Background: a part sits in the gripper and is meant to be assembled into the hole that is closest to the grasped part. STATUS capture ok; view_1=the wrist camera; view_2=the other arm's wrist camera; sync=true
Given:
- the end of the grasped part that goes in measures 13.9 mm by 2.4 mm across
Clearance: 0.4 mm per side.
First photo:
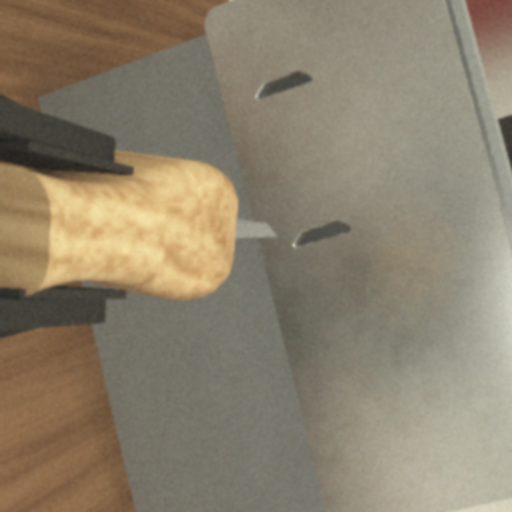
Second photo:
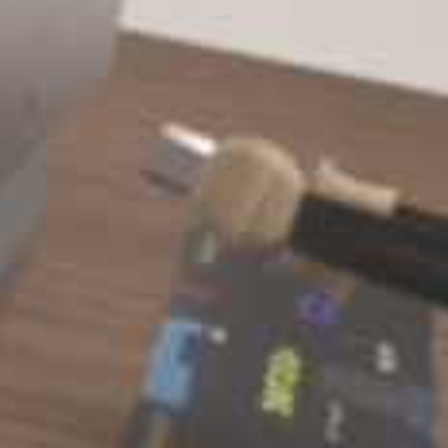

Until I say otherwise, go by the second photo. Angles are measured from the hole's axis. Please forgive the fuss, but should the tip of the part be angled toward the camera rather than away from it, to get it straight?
No
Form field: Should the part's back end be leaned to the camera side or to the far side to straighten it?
The back end should be leaned 6.9° to the camera side.
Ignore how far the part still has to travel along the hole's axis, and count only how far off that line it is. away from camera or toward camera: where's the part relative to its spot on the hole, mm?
away from camera, 1.6 mm
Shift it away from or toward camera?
Toward
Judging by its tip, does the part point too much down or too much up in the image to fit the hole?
up
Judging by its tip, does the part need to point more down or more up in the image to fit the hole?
down
